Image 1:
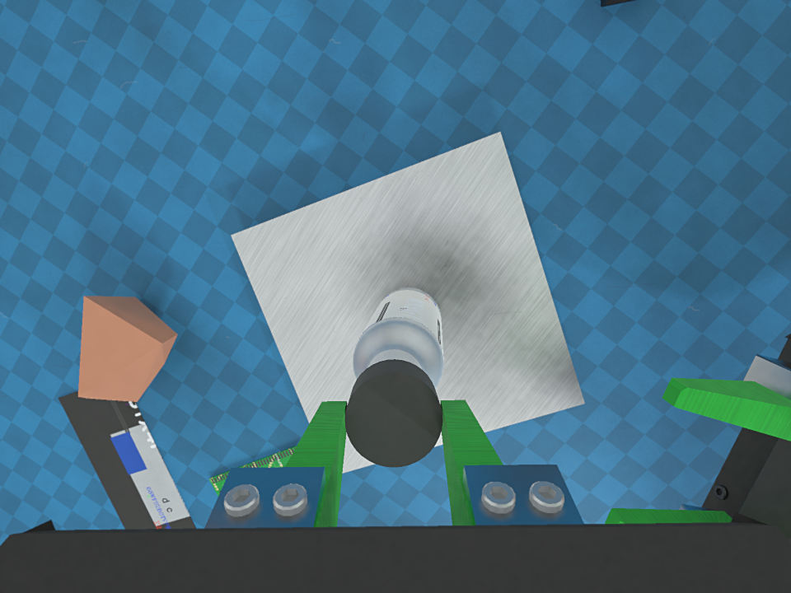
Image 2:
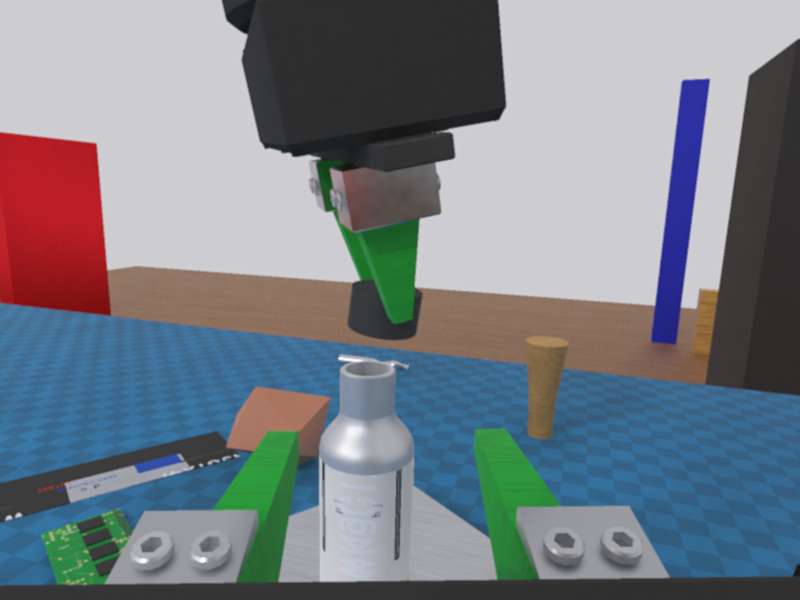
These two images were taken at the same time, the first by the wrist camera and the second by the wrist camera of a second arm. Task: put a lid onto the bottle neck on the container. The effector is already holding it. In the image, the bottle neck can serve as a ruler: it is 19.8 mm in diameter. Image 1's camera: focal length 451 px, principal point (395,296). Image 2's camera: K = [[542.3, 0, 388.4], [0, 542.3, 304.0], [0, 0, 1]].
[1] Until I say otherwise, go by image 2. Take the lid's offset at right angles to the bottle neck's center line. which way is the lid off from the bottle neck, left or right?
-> right

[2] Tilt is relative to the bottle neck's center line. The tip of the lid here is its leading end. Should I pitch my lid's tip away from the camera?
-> No.

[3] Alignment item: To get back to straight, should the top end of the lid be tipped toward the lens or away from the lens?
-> The top end should be tipped 3.6° away from the lens.

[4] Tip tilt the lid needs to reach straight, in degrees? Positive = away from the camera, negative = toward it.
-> -3.6°

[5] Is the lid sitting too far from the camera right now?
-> No

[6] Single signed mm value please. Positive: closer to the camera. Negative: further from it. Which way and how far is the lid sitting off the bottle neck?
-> 1

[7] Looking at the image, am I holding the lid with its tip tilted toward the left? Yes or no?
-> Yes
